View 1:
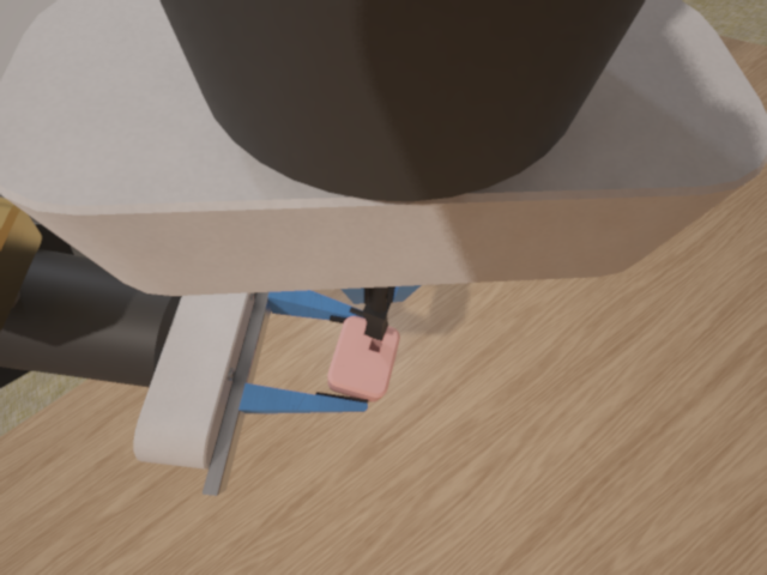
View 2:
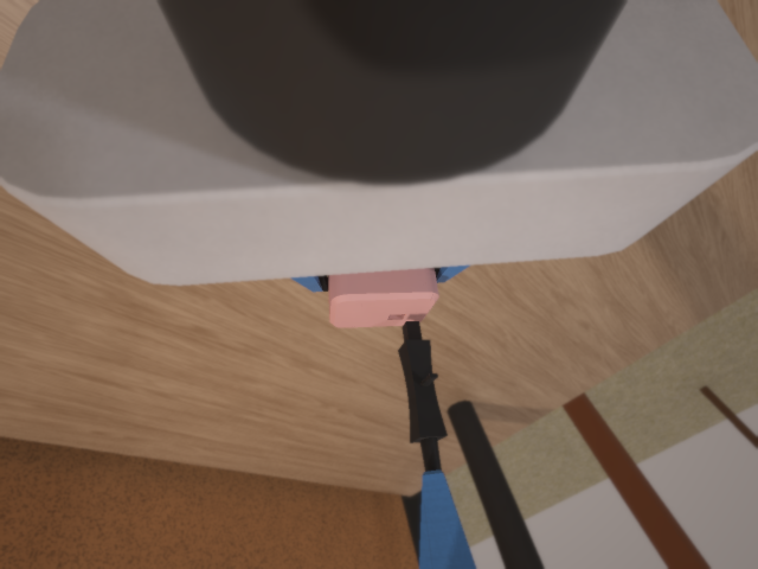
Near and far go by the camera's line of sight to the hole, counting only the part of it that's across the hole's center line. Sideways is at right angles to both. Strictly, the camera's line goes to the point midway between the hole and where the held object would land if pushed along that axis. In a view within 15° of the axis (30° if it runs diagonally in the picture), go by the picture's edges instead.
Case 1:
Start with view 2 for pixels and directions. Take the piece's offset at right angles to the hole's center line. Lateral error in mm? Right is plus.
4 mm
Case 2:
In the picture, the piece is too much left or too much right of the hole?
Too much right
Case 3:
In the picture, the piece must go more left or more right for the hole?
More left
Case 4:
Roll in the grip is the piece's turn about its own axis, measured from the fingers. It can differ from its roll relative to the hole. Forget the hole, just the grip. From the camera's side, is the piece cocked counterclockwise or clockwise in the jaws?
clockwise
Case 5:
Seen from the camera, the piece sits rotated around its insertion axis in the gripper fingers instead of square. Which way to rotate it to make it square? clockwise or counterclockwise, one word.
counterclockwise
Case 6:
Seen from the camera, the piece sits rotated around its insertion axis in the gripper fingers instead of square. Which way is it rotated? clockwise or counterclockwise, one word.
clockwise
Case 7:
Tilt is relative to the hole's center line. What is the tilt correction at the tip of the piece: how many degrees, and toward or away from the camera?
6° toward the camera
